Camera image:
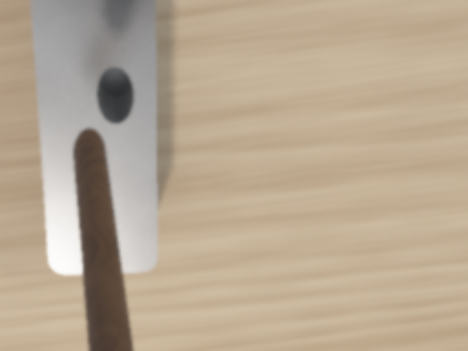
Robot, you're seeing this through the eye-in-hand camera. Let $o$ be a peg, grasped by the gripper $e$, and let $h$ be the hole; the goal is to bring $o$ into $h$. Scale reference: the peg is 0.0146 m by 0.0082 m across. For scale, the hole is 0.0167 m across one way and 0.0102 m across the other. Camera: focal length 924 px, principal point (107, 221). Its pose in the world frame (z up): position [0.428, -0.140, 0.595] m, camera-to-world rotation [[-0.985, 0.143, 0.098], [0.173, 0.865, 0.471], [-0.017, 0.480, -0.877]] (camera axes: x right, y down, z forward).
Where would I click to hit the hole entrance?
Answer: (115, 95)
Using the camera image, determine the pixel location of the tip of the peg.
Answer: (89, 153)
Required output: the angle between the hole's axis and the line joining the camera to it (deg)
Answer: 21 deg
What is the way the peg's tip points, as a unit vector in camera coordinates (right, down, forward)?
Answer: [-0.07, -0.57, 0.82]
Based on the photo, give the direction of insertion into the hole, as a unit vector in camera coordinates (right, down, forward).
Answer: [0.02, -0.48, 0.88]
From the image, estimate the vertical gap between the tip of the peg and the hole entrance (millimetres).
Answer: 32 mm
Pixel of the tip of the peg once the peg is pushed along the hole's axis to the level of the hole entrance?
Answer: (93, 104)
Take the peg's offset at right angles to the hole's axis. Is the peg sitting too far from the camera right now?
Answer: Yes
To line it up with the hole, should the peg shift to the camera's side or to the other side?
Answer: the camera's side
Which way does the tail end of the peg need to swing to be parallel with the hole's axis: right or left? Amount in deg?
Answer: left, 5 deg
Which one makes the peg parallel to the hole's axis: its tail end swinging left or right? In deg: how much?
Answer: left, 5 deg
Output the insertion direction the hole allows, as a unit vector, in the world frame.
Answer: [0.00, 0.00, -1.00]
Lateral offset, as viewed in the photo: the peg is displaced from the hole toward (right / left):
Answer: Left
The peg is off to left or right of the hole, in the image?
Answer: Left
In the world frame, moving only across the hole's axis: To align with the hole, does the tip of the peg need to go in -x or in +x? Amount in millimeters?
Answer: -x, 6 mm
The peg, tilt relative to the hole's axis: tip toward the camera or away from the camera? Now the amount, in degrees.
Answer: toward, 6 deg
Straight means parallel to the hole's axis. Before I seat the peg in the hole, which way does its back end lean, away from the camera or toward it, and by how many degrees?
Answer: Away from the camera, by 6 degrees.
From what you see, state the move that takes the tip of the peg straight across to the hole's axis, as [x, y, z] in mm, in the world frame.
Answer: [-6.4, -1.6, 0.0]
